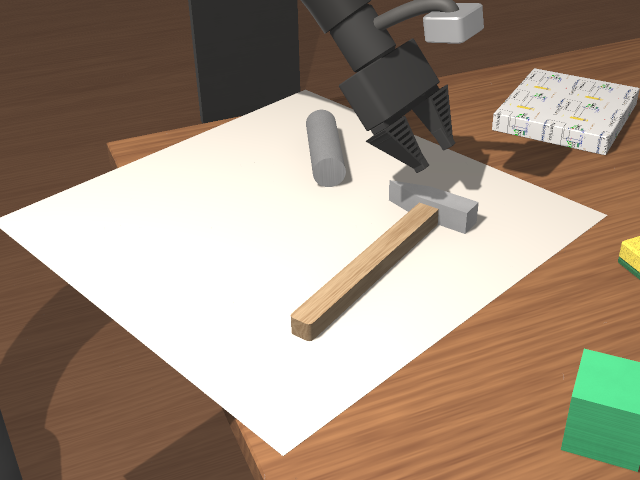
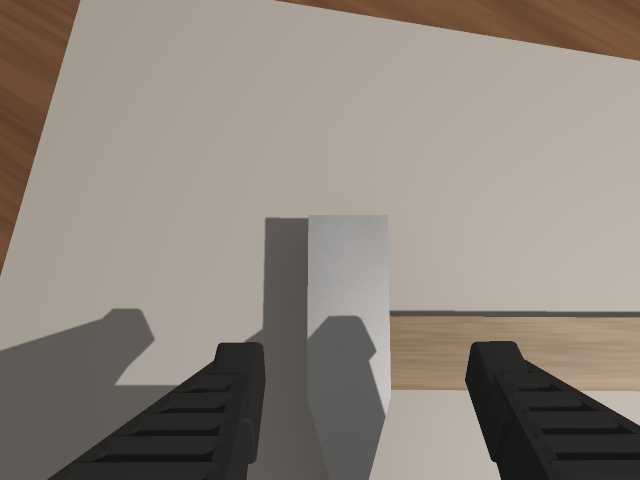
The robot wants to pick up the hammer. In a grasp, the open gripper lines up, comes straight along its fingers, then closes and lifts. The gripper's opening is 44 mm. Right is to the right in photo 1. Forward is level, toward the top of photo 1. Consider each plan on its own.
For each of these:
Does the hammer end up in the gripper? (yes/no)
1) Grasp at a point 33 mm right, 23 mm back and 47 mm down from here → yes
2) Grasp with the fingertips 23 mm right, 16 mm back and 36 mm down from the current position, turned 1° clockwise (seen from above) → no
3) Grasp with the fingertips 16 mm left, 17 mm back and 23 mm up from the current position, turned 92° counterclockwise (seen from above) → no
